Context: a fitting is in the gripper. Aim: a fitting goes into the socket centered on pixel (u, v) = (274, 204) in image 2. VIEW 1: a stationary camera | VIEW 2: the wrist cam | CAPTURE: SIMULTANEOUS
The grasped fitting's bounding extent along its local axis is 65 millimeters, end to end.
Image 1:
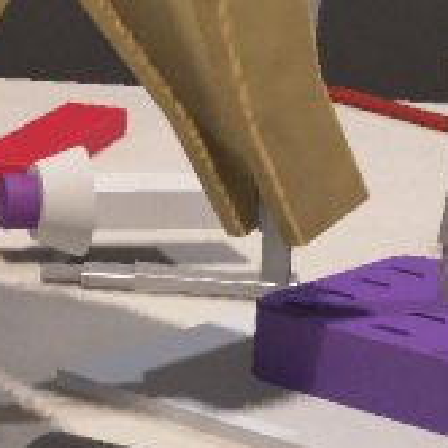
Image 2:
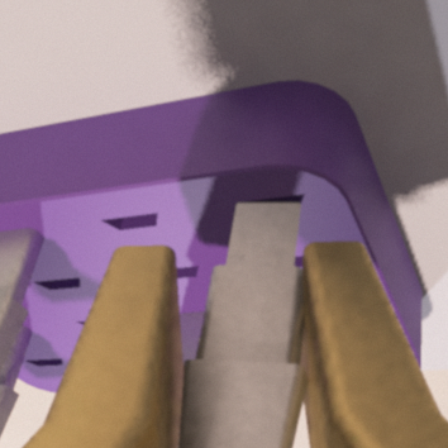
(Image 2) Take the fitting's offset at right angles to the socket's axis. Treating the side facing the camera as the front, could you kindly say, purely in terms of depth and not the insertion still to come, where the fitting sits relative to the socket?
In front of it
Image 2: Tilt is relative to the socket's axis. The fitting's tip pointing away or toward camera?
away
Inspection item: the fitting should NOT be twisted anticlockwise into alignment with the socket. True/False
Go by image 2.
False
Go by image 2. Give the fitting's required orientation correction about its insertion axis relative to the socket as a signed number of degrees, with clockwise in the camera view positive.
-12°
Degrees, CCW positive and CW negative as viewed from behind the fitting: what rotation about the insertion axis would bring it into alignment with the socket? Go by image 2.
12°
